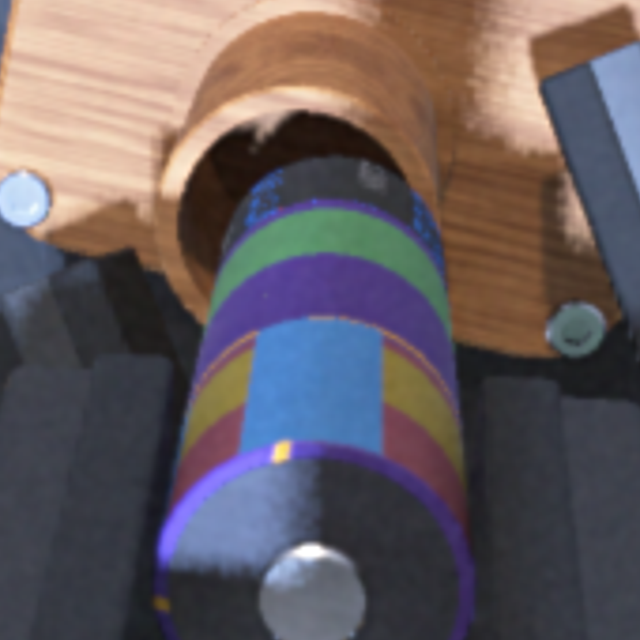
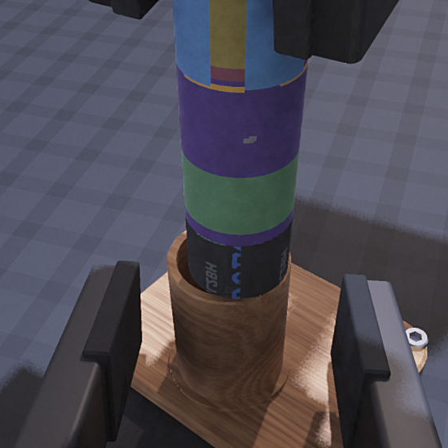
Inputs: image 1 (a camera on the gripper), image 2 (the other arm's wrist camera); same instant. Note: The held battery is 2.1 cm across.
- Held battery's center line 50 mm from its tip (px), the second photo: (242, 31)
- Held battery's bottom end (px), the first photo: (332, 263)
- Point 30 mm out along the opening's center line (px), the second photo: (227, 138)
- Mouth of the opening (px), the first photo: (296, 227)
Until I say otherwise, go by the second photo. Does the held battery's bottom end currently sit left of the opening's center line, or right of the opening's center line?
Right
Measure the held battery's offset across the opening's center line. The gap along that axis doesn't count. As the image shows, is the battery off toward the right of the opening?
Yes
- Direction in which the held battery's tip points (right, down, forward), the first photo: [0.07, -0.38, 0.92]
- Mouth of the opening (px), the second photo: (228, 257)
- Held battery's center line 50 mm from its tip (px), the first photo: (320, 471)
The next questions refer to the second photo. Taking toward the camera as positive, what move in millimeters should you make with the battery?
-4 mm
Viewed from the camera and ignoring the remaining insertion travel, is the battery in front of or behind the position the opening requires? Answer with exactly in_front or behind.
in_front
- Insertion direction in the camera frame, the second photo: [0.03, 0.69, 0.73]
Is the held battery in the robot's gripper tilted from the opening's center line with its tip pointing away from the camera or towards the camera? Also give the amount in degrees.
0°
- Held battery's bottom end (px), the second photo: (237, 263)
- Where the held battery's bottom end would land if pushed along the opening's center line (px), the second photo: (237, 270)
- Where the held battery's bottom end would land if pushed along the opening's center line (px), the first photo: (333, 257)
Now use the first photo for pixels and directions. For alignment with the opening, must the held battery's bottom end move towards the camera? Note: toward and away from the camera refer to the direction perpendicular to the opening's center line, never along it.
Yes
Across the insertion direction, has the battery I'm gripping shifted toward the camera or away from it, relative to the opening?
It has shifted away from the camera.
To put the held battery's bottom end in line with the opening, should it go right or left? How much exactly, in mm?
Left, 4 mm
